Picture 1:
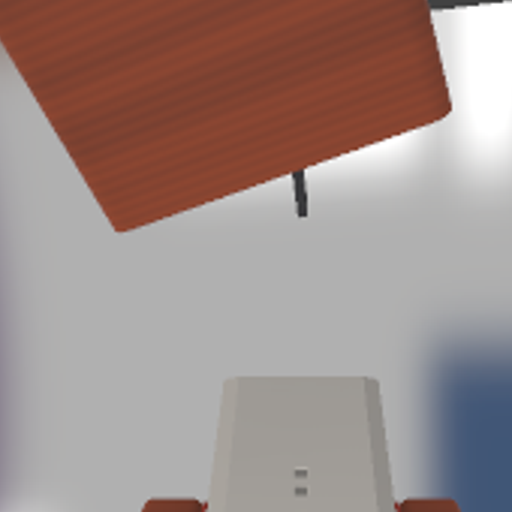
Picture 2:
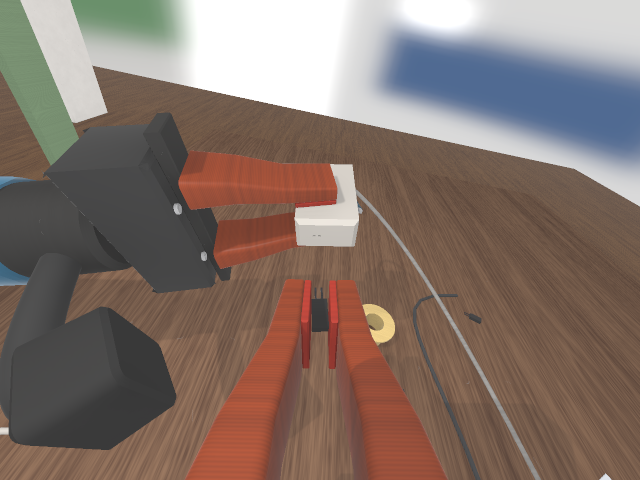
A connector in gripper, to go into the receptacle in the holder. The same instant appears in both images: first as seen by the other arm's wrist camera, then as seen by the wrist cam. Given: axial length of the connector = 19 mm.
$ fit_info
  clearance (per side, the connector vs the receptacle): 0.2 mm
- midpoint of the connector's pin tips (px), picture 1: (302, 209)
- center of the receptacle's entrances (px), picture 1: (301, 481)
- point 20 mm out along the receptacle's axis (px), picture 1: (301, 316)
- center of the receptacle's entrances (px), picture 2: (316, 236)
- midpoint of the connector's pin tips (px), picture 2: (318, 288)
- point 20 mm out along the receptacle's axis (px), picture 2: (315, 269)
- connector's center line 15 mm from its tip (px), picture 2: (320, 320)
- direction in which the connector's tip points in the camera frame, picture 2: [-0.05, -0.66, 0.75]
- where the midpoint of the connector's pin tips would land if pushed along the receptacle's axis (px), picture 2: (319, 236)
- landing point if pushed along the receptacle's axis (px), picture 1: (302, 471)
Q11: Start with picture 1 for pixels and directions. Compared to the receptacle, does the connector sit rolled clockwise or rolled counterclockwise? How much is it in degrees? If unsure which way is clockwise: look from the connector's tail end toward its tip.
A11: Hard to tell from this view: probably between 26° clockwise and 5° counterclockwise. I'd look again from closer, or from another side.
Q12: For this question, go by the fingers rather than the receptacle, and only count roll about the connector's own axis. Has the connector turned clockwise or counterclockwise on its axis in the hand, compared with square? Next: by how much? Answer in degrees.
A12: Can't tell exactly from this view: probably between 5° clockwise and 26° counterclockwise. A closer look or another angle would help.
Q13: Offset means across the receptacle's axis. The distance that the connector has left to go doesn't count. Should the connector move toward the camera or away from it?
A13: toward
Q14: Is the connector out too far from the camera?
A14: Yes
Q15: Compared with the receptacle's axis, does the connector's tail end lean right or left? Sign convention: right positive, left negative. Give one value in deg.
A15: -7
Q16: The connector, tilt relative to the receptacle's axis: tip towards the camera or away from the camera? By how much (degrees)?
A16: Unclear from this view: somewhere between 27° towards and 4° away. I'd look again from closer, or from another side.
